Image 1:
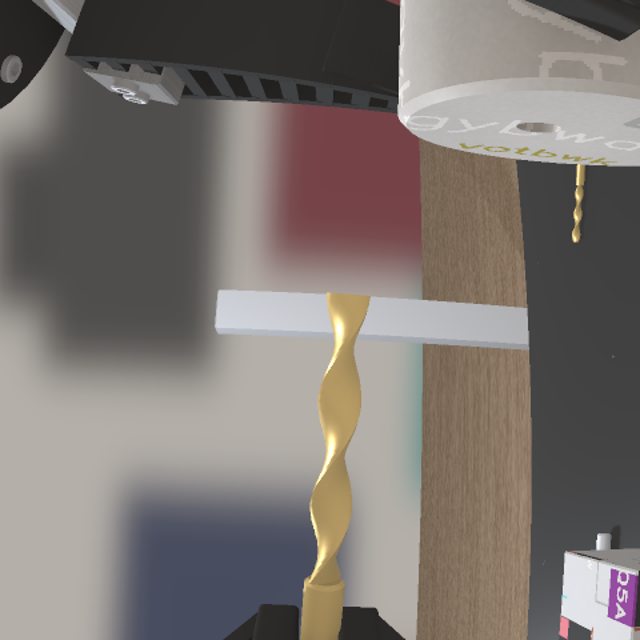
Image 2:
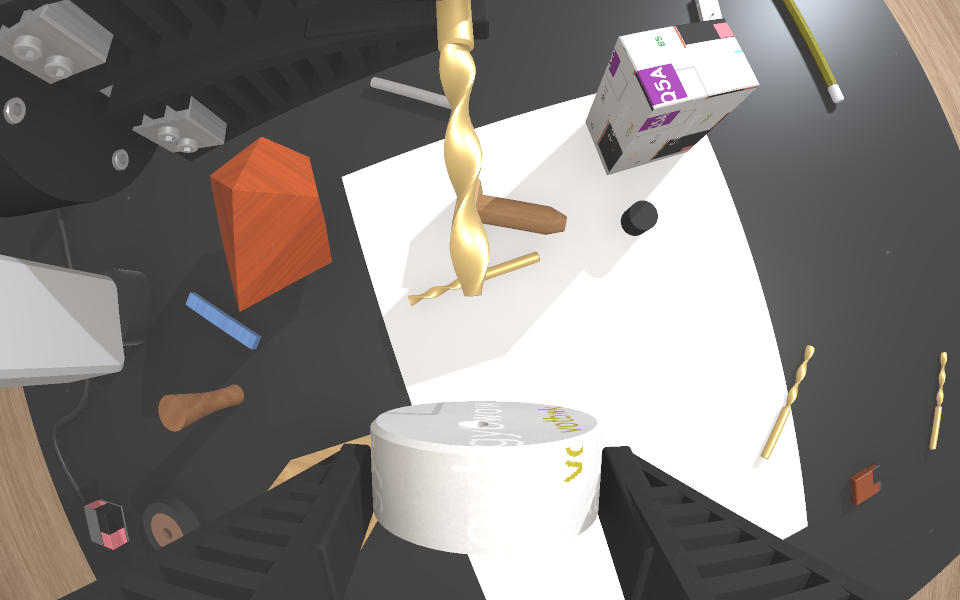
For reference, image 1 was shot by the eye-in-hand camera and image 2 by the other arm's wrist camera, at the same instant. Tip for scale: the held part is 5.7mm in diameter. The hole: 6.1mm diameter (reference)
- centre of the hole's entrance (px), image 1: (538, 127)
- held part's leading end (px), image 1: (348, 294)
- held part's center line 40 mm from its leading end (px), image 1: (324, 583)
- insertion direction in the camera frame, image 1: [0.03, -0.98, -0.22]
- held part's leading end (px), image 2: (472, 296)
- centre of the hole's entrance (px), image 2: (473, 424)
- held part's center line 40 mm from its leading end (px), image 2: (456, 46)
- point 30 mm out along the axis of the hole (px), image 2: (474, 272)
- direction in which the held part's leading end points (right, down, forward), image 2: [0.07, 1.00, 0.00]
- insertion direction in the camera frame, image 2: [-0.01, 1.00, -0.05]
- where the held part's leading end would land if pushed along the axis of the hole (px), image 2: (471, 458)
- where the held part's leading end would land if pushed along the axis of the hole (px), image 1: (354, 112)

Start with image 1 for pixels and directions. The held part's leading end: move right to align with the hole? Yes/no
yes

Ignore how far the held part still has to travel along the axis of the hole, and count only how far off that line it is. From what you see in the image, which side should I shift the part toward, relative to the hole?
The right

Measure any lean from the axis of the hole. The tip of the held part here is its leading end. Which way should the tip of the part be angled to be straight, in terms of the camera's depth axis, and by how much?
Toward the camera, 5°

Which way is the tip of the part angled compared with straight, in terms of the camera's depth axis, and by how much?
Away from the camera, 5°

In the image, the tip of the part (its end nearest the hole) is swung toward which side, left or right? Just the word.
right

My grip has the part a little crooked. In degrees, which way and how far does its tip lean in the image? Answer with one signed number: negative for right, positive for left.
-2°

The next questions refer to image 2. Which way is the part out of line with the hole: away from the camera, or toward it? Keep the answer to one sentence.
It is out of line toward the camera.
